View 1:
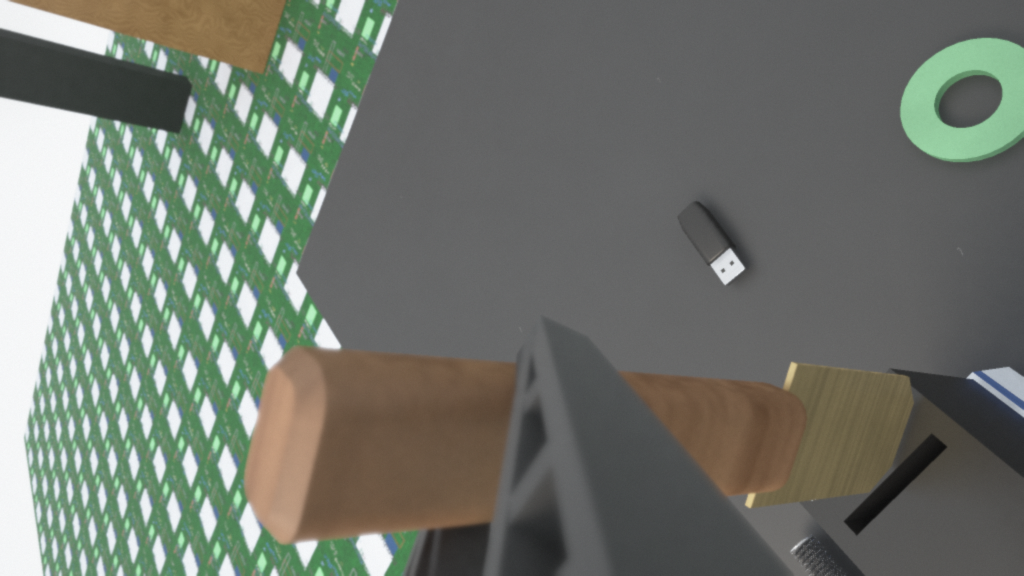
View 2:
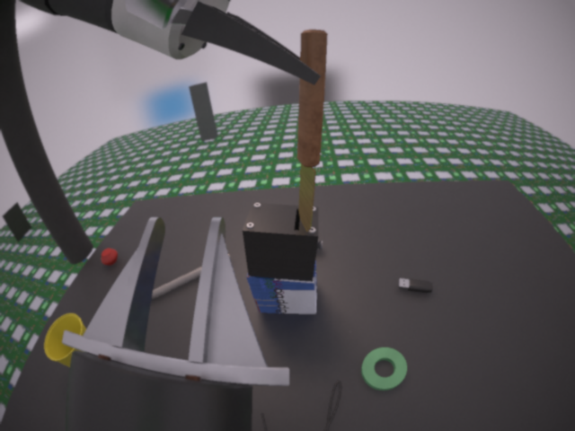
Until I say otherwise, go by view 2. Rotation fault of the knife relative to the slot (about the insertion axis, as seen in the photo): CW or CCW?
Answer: CCW
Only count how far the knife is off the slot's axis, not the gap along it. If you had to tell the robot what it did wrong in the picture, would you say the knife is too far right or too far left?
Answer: I'd say it's too far right.
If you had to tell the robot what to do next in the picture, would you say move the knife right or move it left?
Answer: I'd say move it left.
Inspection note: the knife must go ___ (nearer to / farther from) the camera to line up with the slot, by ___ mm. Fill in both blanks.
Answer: Farther from, 10.8 mm
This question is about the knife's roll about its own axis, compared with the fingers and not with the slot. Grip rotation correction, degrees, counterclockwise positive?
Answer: -22.0°
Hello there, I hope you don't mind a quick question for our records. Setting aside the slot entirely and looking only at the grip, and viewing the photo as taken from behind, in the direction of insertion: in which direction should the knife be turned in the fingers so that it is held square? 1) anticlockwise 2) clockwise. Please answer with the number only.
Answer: 2
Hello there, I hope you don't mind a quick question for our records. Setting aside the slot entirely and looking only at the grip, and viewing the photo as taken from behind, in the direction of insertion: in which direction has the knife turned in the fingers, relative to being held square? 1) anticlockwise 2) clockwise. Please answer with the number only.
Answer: 1
